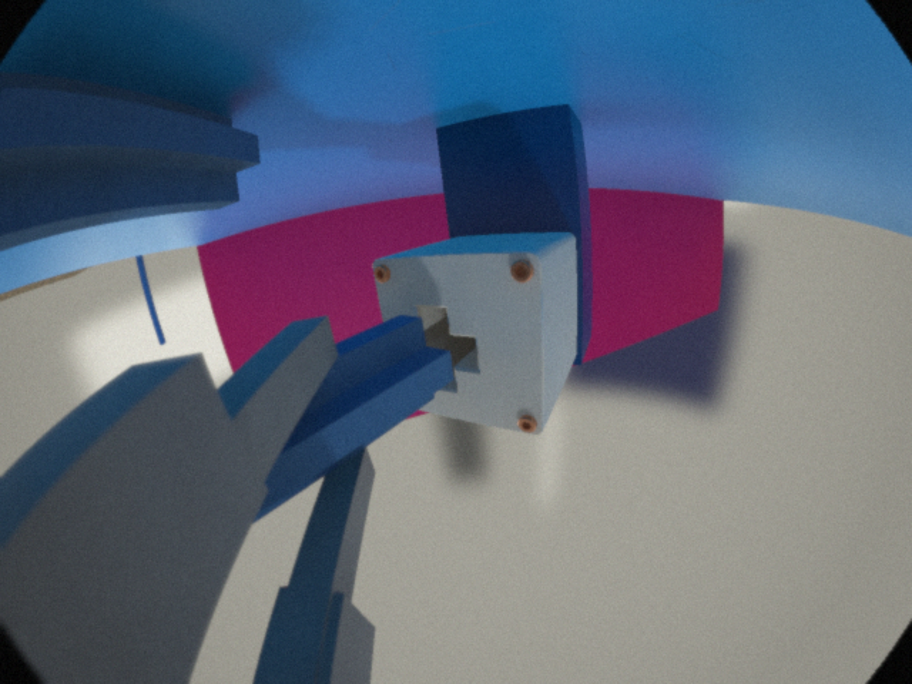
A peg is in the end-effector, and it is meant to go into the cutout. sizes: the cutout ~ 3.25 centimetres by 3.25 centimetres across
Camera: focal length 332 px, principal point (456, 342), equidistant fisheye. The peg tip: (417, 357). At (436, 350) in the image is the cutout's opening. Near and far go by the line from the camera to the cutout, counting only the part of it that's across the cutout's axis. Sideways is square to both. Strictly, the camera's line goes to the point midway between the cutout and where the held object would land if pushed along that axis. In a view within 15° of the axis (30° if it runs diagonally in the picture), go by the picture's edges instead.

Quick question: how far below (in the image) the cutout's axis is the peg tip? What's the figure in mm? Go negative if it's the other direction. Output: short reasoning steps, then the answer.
Tip at (417, 357), cutout at (436, 350)
Gap along the axis ≈ 9.7 mm
Pushed straight in, it lands at (432, 346)
Its miss has a component of 5.3 px up in the image
Scale that way ≈ 2.72 px/mm
Offset = 5.3 / 2.72 = 1.9 mm
Answer: -1.9

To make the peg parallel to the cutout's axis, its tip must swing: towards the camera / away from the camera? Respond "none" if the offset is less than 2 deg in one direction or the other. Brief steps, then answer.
If it were straight, the peg would be seen about 45° from end-on
It's seen about 52° from end-on
Its tail end leans 52 - 45 = 7° away from the camera, so its tip points towards the camera
Answer: away

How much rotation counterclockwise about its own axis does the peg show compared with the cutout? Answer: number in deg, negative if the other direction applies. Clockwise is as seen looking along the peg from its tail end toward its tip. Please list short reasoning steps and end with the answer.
Across its tip, its midline runs from (410, 315) to (424, 394)
Matched to the cutout, that would run from (410, 315) to (424, 394)
So it's rolled about 0°
Answer: 0

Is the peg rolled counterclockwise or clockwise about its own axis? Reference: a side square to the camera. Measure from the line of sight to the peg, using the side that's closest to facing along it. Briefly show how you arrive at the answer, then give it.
Across its tip, its midline runs from (410, 315) to (424, 394)
Square to the camera, that would run from (396, 319) to (439, 394)
So it's rolled about 30° clockwise
Answer: clockwise

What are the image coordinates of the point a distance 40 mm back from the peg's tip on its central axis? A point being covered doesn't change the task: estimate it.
(321, 413)

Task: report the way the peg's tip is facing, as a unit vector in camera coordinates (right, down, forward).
[0.60, -0.36, 0.71]

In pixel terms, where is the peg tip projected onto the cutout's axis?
(421, 361)

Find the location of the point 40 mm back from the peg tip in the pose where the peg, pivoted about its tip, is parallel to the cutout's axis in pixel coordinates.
(334, 419)
